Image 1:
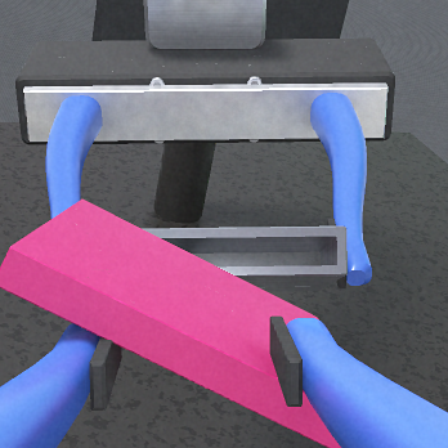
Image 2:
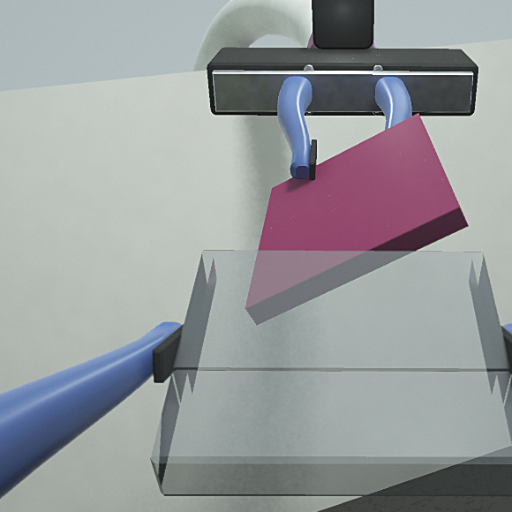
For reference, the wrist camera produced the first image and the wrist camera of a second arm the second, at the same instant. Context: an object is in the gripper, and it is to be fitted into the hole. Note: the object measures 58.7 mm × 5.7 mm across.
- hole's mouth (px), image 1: [207, 252]
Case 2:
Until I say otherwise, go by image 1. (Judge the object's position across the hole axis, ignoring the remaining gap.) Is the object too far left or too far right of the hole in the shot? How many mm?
Left, 3 mm
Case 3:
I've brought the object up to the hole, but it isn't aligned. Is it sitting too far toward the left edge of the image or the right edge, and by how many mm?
The left edge, 3 mm
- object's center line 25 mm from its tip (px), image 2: [351, 228]
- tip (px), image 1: [195, 270]
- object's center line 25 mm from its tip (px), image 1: [196, 287]
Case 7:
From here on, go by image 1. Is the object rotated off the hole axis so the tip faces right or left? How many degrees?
1° left
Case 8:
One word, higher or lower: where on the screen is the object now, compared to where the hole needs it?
lower
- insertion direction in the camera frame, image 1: [-0.01, 0.05, 1.00]
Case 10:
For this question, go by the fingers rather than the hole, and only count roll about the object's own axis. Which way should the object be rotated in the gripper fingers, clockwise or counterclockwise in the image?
Counterclockwise
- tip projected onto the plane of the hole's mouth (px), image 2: [353, 283]
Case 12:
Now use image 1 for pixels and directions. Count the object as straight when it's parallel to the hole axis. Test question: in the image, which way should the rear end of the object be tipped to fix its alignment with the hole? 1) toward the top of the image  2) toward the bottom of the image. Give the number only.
1
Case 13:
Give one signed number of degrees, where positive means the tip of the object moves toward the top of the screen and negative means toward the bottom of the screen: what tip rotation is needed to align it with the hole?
-13
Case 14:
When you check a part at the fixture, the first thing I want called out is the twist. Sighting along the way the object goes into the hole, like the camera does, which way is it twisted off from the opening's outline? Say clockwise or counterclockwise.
clockwise
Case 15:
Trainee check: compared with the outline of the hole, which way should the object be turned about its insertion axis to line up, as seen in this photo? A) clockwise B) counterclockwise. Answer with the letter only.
B
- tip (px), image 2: [353, 268]
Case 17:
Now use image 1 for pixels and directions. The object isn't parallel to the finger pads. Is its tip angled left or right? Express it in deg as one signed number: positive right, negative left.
0
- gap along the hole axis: 6 mm
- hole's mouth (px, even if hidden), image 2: [343, 269]
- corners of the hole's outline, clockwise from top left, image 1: [76, 239], [336, 236], [337, 265], [76, 268]
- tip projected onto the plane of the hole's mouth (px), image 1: [196, 272]
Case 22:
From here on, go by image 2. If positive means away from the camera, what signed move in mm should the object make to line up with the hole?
-5 mm
